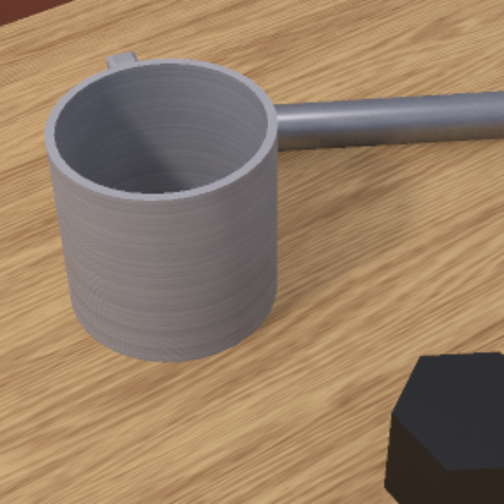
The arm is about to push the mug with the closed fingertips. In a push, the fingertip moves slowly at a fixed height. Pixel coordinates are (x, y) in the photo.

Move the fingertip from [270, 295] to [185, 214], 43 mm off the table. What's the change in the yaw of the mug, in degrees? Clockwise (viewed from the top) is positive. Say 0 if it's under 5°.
0
